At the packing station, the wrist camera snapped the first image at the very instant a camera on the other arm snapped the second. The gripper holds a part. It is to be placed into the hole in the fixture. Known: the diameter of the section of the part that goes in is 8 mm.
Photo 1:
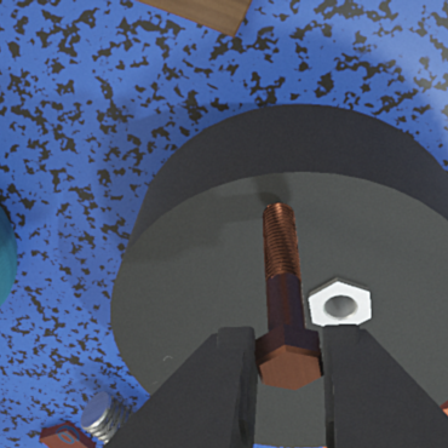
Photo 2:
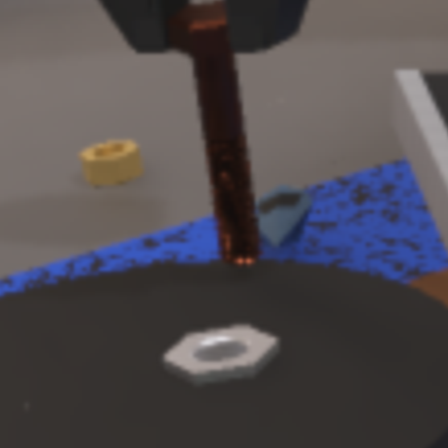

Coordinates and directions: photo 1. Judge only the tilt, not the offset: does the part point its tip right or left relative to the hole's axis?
Left
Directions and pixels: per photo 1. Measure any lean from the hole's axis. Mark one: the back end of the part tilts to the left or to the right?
right
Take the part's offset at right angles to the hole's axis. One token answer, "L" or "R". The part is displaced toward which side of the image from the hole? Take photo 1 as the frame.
L
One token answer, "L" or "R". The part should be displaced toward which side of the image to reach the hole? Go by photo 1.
R
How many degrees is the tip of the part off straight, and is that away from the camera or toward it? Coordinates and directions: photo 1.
4°, toward the camera
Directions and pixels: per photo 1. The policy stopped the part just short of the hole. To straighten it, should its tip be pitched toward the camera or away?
Its tip should be pitched away from the camera.
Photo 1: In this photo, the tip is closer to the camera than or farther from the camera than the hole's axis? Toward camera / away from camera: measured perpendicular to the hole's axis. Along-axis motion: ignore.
Closer
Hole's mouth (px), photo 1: [340, 307]
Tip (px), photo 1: [278, 214]
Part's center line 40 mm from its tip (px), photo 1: [288, 341]
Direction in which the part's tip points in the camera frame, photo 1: [-0.09, -0.78, 0.62]
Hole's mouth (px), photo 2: [220, 348]
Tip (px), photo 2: [241, 256]
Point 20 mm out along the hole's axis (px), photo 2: [201, 234]
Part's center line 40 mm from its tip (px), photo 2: [212, 51]
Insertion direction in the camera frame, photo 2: [0.17, 0.96, 0.21]
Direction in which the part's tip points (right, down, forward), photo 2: [0.16, 0.94, 0.31]
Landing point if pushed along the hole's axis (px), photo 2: [243, 267]
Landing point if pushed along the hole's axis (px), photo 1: [278, 209]
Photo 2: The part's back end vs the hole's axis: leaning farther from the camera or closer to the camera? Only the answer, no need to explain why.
Closer
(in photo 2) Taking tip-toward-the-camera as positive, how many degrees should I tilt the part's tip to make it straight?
6 degrees
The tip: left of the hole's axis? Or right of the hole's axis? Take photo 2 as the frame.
Right
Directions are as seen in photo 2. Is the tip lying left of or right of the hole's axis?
Right
